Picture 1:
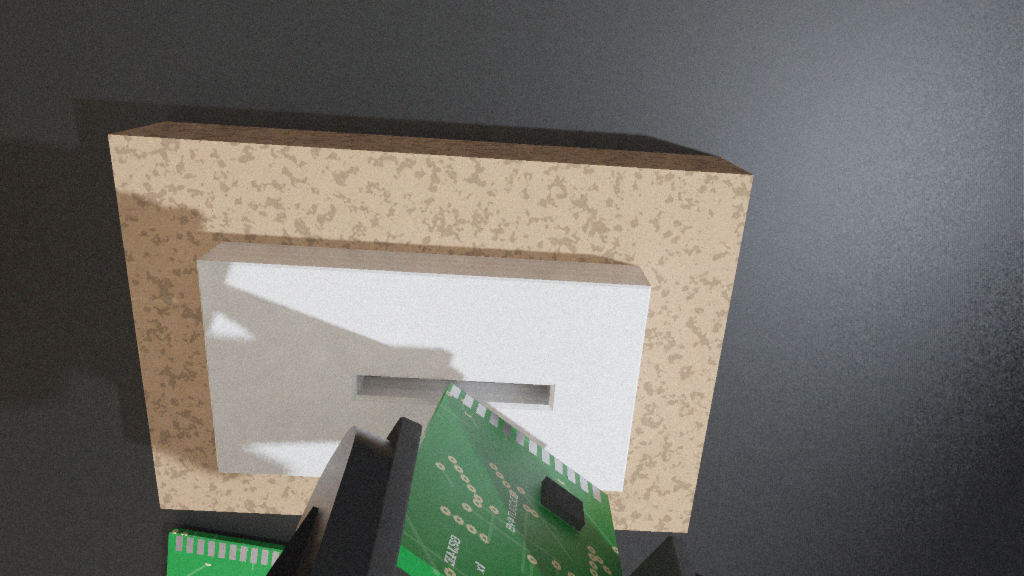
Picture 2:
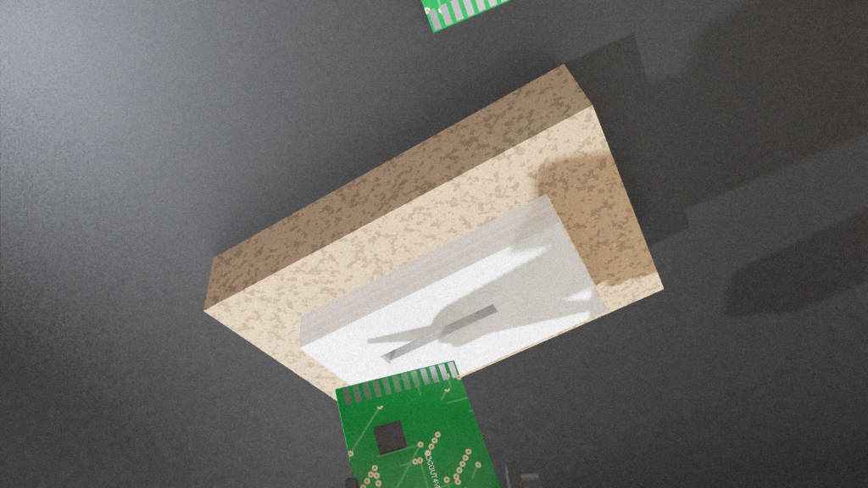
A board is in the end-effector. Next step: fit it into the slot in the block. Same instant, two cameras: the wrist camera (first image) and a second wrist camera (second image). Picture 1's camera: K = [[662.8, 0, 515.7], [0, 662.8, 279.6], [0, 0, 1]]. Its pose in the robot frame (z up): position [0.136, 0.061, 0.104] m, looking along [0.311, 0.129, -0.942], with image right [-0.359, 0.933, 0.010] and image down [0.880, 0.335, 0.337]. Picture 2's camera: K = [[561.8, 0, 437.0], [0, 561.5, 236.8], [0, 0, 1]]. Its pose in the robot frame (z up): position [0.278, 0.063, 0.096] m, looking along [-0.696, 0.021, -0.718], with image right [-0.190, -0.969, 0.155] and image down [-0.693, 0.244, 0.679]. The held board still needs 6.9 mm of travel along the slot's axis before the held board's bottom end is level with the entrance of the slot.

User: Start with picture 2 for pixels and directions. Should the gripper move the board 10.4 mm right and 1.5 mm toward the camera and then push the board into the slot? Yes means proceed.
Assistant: No. Tilt the board's tail end 8° left and 8° toward the camera, pivoting on its leading end. Turn it 32° counterclockwise, as seen from its tail end. Then make that move, and guide it straight in.
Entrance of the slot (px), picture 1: x=453, y=392
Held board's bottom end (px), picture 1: x=526, y=443
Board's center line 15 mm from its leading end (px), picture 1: x=521, y=498
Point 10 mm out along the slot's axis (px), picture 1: x=446, y=432
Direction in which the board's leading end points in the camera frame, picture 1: [0.05, -0.15, 0.99]
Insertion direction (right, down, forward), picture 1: [-0.01, -0.34, 0.94]
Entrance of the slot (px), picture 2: x=440, y=335
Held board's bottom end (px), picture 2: x=396, y=375
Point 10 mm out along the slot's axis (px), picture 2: x=448, y=375
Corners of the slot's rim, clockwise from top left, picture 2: x=383, y=356, x=492, y=306, x=498, y=313, x=391, y=362
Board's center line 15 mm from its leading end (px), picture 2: x=416, y=446
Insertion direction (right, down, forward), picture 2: [-0.16, -0.68, 0.72]
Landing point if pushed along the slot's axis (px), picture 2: x=392, y=347
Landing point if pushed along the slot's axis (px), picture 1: x=525, y=414
